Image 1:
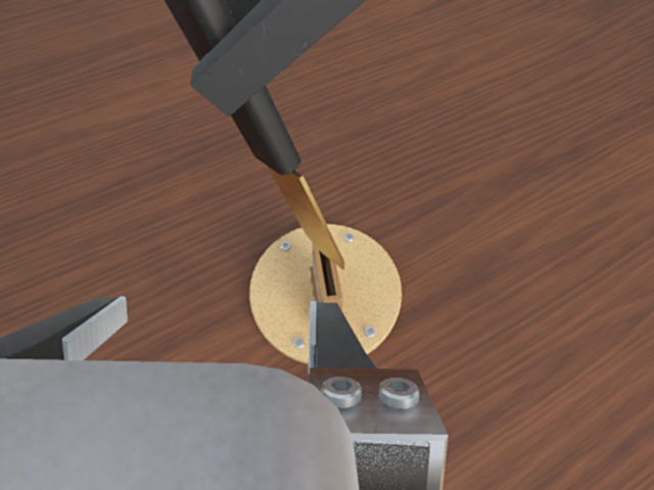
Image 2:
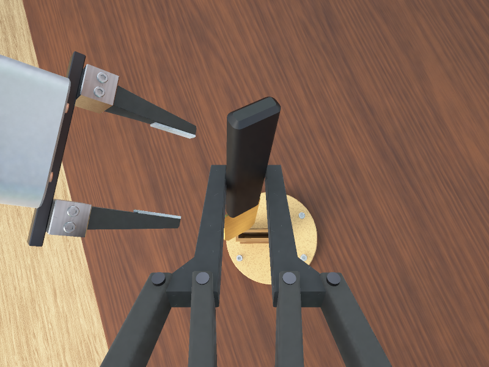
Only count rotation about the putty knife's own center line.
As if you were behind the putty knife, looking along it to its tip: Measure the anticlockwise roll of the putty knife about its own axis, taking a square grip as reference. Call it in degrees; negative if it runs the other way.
31
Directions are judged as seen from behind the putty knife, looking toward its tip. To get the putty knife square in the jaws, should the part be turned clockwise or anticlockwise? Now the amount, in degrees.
Clockwise, 31°
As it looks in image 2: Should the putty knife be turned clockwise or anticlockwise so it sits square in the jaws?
Clockwise
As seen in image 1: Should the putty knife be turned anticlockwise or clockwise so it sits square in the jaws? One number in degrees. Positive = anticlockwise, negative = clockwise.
-31
